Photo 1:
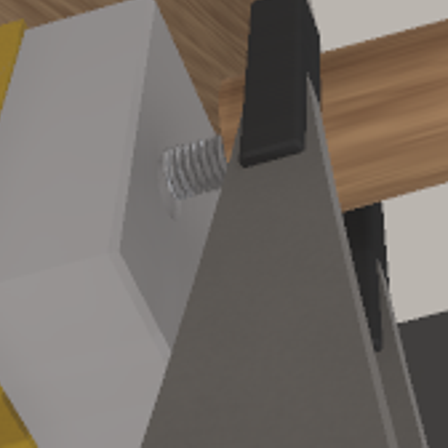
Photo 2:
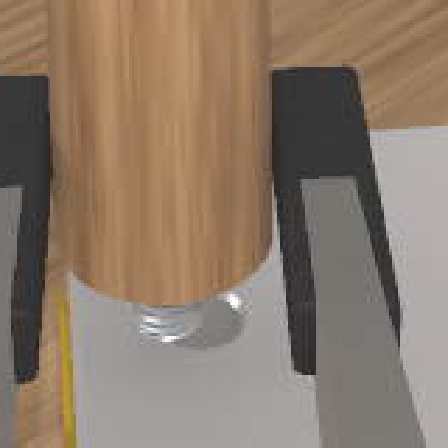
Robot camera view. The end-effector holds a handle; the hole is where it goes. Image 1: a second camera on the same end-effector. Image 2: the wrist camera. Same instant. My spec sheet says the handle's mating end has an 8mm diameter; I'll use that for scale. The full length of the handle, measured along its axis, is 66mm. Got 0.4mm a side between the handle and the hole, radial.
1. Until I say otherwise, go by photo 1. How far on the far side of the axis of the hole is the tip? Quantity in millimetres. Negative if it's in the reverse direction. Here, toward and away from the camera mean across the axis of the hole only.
-4
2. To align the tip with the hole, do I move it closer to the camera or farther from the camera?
Farther
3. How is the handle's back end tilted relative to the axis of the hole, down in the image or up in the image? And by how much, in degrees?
0.0 degrees
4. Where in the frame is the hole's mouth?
(169,187)
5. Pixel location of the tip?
(171,174)
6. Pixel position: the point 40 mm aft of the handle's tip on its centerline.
(430,104)
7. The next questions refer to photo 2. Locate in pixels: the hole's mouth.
(200,316)
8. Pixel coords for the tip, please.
(167,317)
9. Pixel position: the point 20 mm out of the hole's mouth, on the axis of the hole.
(197,165)
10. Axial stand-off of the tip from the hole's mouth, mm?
2 mm
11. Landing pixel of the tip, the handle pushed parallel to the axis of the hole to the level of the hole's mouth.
(167,331)
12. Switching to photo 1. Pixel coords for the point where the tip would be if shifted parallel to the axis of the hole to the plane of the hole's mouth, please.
(159,178)
